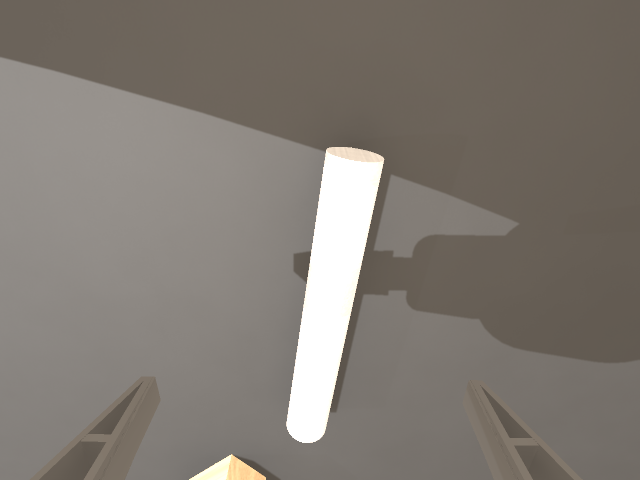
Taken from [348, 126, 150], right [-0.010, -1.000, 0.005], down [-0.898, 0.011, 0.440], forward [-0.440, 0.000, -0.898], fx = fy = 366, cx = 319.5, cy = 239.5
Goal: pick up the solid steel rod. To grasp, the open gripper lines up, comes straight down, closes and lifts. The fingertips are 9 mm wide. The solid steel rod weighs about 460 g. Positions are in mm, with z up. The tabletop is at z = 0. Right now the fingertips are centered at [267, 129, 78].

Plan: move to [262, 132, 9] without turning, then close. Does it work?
Yes.
